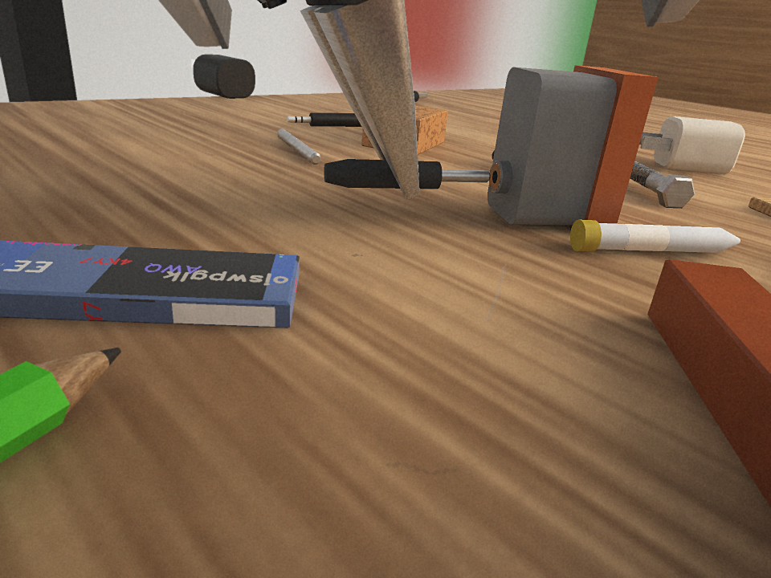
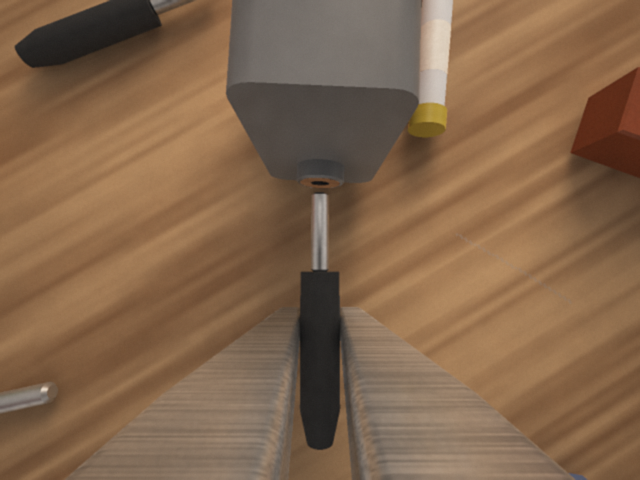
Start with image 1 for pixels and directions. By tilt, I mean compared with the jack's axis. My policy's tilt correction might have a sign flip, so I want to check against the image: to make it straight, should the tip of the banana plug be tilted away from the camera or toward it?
The tip should be tilted toward the camera.
